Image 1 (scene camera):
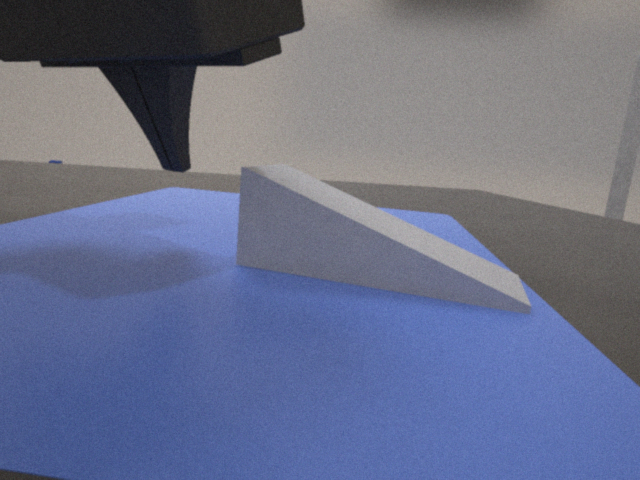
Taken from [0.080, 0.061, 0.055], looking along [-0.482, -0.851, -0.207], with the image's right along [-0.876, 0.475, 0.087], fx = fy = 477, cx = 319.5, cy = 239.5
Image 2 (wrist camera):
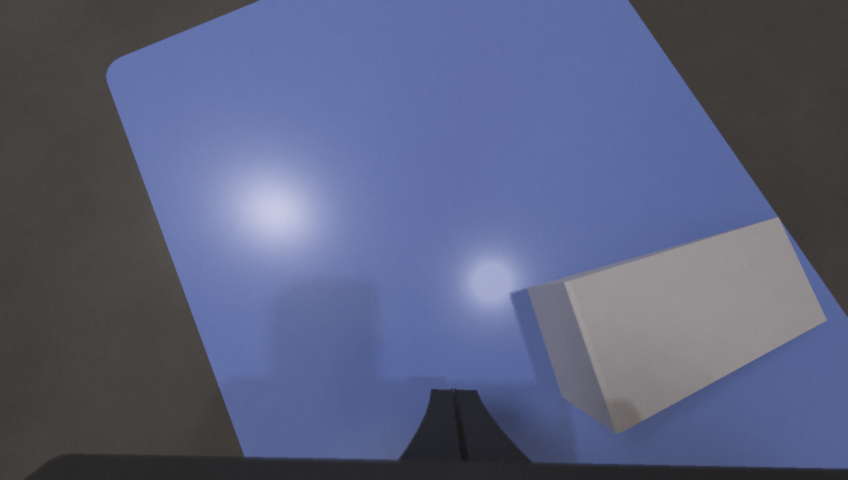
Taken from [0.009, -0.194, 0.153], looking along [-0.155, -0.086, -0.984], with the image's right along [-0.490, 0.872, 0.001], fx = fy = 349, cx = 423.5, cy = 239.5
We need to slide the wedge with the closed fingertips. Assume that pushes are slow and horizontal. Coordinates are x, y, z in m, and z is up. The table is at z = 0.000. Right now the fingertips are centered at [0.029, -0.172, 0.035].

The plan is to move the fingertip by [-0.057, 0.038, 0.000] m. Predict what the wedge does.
It slides, and turns clockwise by about 10° (seen from above).

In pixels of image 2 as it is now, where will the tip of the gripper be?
[633, 297]

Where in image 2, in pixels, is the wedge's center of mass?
[656, 315]
